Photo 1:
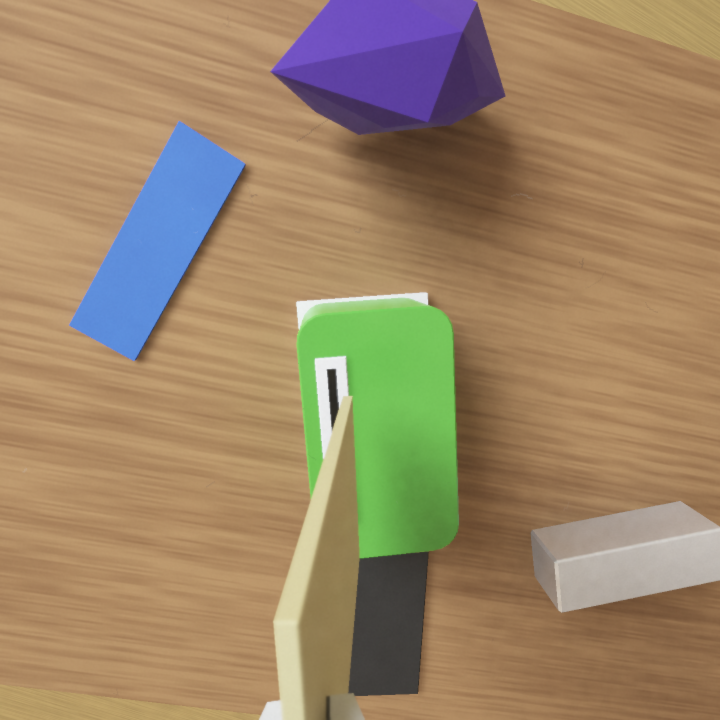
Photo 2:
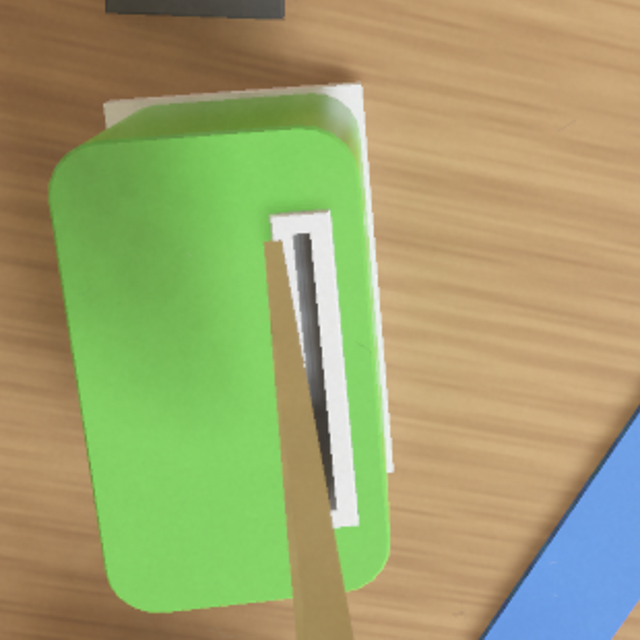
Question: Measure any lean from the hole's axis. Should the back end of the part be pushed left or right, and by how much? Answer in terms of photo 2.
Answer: Left, 7°
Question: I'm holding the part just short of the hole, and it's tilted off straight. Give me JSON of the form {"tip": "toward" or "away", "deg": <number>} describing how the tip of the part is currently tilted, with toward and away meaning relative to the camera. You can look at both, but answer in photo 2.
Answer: {"tip": "away", "deg": 2}
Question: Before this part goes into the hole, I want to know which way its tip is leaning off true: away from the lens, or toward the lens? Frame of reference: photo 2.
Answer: Away from the lens
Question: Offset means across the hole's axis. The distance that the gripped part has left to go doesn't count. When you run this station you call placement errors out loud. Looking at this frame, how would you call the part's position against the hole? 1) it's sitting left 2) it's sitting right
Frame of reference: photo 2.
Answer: 1
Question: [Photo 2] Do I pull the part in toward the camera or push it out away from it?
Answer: Push it out away from the camera, 3.7 mm.
